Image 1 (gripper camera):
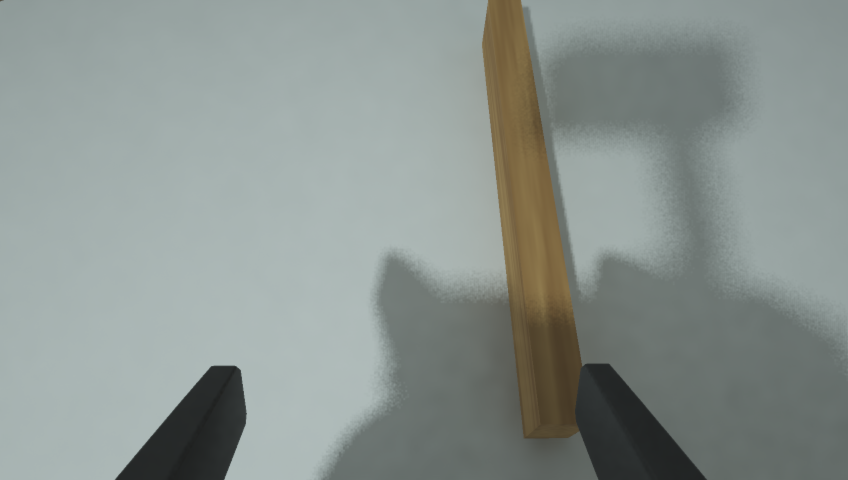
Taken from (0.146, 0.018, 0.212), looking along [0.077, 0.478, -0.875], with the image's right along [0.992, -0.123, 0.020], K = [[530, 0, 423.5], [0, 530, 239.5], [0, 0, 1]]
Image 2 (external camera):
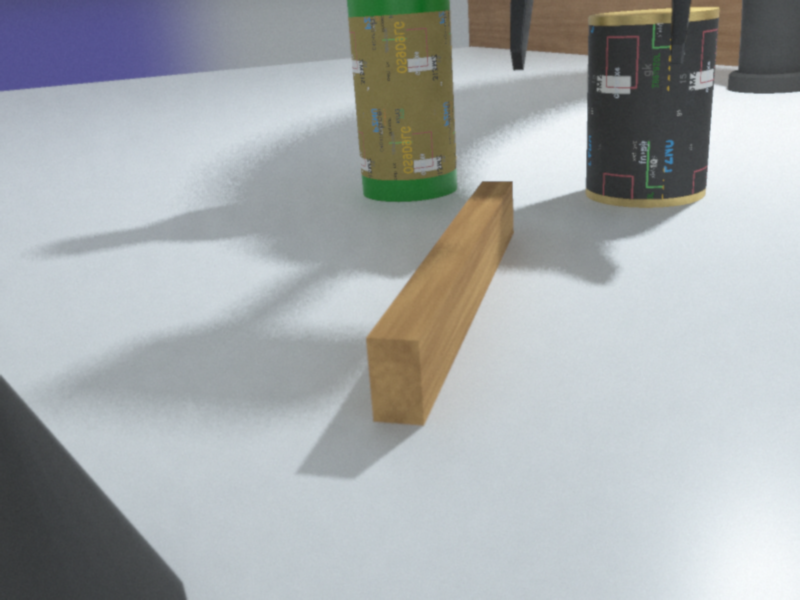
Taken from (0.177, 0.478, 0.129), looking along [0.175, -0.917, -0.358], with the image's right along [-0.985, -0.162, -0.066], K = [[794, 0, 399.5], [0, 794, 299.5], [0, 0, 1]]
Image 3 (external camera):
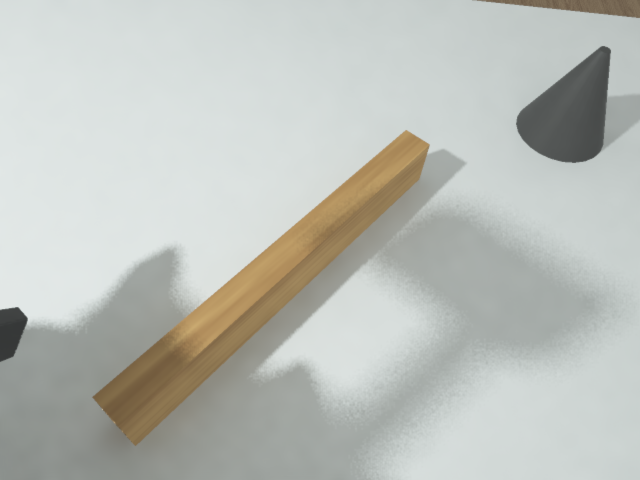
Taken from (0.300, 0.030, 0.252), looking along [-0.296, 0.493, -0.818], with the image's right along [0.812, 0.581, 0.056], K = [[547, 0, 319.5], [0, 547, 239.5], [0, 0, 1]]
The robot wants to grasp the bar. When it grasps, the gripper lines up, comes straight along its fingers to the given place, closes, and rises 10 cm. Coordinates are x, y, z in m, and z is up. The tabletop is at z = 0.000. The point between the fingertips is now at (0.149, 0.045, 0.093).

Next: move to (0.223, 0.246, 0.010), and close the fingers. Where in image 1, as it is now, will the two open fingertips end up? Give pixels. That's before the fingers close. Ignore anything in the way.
(436, 42) and (570, 43)

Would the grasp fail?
No.
